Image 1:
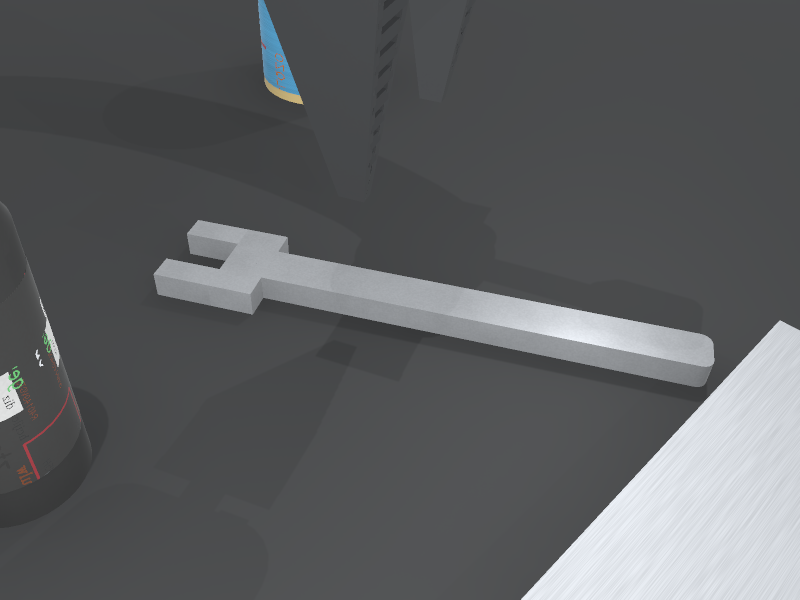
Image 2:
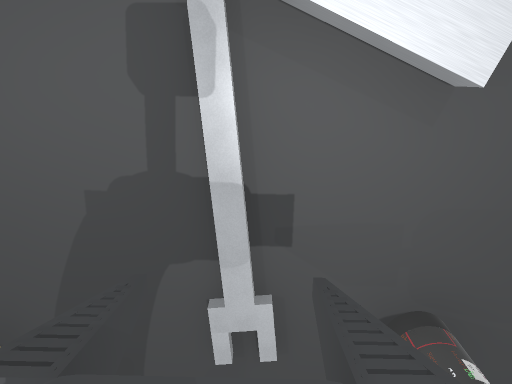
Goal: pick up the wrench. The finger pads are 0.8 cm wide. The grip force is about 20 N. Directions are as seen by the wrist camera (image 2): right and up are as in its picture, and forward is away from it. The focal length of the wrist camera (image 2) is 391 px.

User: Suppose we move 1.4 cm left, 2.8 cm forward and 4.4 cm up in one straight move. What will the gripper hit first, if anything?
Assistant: Nothing
